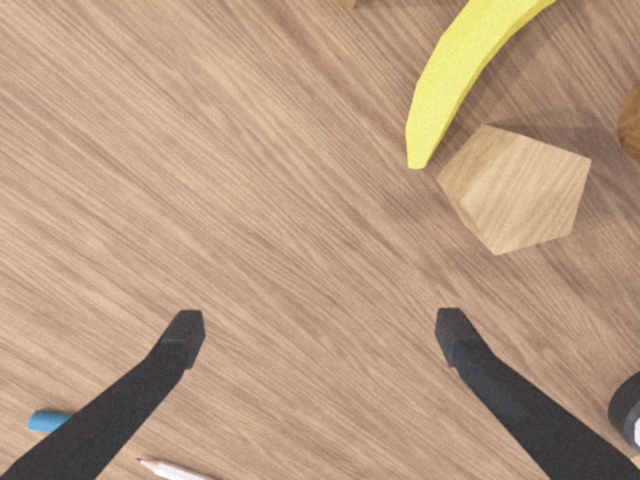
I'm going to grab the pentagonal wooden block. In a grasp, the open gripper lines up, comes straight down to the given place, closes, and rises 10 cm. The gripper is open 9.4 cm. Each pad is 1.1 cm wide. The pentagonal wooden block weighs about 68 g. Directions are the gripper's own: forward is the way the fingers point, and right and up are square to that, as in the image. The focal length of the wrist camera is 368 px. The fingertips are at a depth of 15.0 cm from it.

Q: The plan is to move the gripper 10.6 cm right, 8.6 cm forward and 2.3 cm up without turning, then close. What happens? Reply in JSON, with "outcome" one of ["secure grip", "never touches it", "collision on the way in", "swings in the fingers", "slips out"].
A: {"outcome": "secure grip"}

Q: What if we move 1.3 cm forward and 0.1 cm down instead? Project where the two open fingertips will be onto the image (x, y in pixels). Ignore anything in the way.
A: [213, 306] and [426, 305]

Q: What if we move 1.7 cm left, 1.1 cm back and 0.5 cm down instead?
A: [154, 352] and [398, 350]

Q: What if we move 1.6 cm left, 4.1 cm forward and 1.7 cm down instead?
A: [200, 302] and [379, 301]

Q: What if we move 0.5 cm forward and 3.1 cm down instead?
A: [217, 372] and [424, 370]
